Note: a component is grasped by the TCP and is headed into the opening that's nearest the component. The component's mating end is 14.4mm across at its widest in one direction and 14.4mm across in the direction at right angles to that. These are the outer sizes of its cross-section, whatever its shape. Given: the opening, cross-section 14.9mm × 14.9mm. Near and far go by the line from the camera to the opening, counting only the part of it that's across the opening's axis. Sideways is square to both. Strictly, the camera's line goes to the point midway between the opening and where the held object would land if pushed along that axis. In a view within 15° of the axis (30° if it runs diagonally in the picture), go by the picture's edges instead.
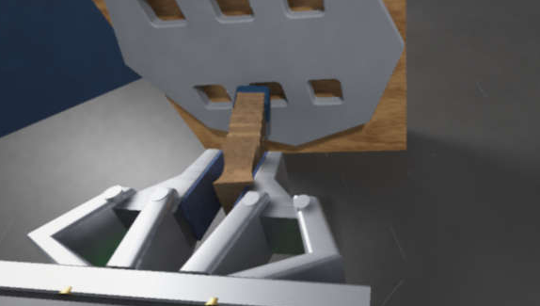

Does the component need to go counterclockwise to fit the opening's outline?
Yes
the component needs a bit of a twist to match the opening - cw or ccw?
ccw
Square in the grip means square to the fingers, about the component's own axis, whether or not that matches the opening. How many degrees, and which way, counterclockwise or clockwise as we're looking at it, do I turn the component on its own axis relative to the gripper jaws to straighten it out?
15 degrees counterclockwise
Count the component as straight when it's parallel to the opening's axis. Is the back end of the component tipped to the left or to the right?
right
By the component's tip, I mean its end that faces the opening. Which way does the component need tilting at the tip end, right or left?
Right
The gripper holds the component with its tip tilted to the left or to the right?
The tip is tilted to the left.
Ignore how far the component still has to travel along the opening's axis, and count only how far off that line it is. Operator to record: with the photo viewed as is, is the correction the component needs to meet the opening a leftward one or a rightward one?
Rightward
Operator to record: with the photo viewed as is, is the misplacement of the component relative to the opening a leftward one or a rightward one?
Leftward
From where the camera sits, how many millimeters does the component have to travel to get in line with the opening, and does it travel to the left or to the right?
6 mm, to the right
